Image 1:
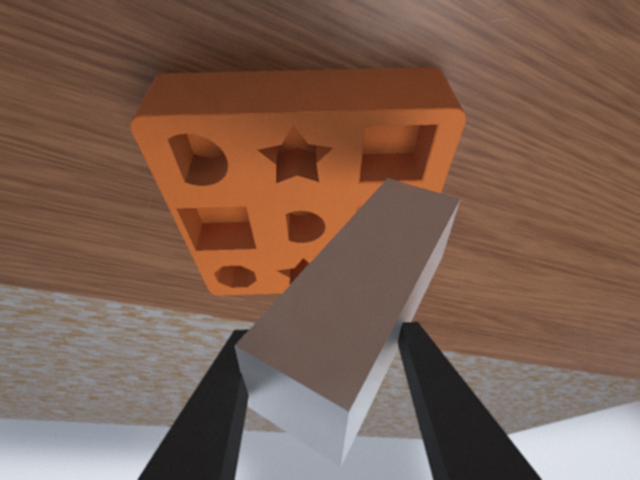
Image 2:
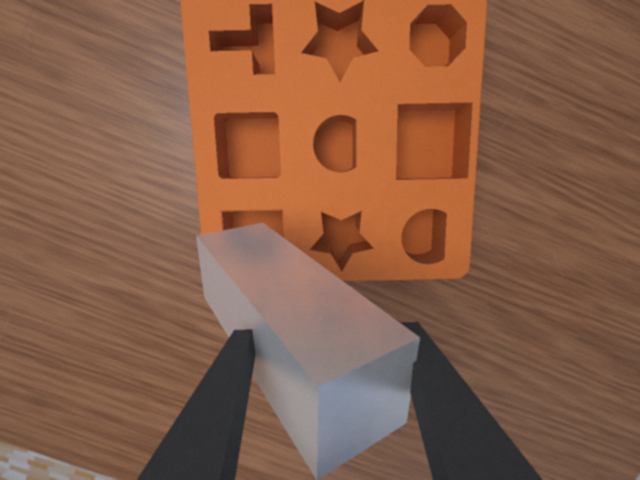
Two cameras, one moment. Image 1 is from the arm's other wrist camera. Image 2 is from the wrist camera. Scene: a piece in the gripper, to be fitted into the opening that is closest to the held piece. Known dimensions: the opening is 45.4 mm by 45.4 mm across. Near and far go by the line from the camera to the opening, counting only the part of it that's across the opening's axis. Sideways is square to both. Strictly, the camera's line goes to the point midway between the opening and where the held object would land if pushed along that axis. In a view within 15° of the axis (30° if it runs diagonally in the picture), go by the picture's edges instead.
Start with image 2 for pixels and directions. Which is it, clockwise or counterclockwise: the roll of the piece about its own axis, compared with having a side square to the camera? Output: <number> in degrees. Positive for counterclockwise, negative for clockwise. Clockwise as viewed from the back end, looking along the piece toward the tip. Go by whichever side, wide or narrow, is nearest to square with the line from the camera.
-32.1

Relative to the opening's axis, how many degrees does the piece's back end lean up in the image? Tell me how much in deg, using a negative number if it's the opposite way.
-10.4

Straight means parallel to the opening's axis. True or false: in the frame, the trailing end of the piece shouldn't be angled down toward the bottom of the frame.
True

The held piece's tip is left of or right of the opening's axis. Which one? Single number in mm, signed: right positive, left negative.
-1

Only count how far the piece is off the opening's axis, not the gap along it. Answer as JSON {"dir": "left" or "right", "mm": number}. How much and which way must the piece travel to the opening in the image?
{"dir": "right", "mm": 1}

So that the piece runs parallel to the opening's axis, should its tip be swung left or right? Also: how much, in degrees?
right, 32.5°
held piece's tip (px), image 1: [415, 218]
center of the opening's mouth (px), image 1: [395, 156]
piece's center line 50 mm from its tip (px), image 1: [381, 270]
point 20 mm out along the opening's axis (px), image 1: [401, 175]
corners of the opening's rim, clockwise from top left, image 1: [365, 127], [438, 125], [422, 181], [359, 182]
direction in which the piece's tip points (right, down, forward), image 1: [0.51, -0.53, 0.68]
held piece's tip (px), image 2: [234, 259]
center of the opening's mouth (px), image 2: [253, 240]
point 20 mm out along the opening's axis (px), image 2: [248, 246]
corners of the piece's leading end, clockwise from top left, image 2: [196, 235], [262, 222], [265, 280], [204, 297]
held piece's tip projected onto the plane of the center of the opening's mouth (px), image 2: [251, 240]
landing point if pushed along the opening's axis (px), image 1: [398, 156]

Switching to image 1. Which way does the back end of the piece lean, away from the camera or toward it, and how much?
Toward the camera, 24.1 degrees.

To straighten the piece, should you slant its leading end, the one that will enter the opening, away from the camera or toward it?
toward

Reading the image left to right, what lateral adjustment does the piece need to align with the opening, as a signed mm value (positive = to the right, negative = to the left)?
-1 mm
